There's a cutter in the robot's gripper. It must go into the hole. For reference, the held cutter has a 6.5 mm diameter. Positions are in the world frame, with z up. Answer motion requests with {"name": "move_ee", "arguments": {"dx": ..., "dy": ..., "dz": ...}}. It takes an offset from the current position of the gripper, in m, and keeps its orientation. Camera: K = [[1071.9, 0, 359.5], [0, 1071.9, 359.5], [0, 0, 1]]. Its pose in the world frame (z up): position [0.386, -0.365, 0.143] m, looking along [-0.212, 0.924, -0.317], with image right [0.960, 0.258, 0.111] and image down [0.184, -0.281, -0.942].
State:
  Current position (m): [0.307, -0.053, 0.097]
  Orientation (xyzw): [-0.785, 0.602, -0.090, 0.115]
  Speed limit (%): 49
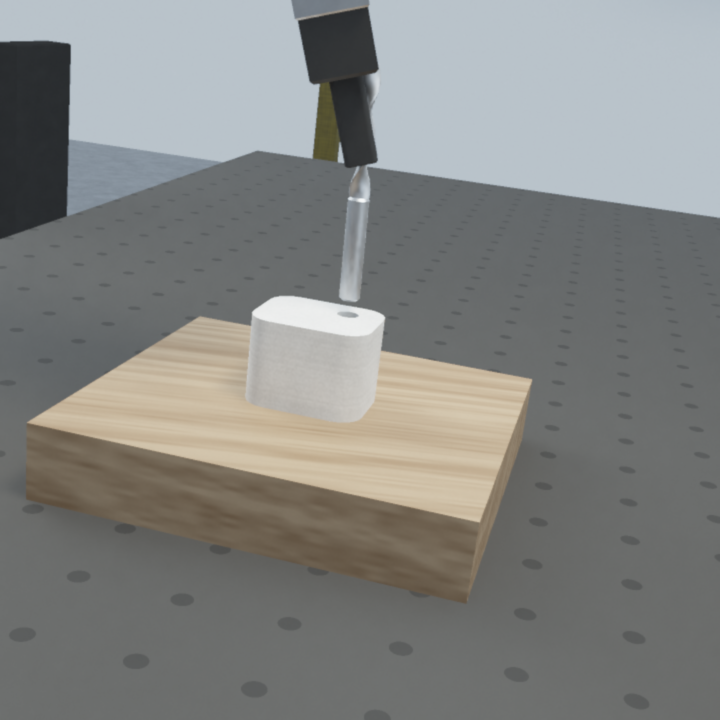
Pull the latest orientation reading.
[-0.785, 0.602, -0.090, 0.115]
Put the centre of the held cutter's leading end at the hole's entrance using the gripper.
{"name": "move_ee", "arguments": {"dx": 0.001, "dy": -0.004, "dz": -0.004}}
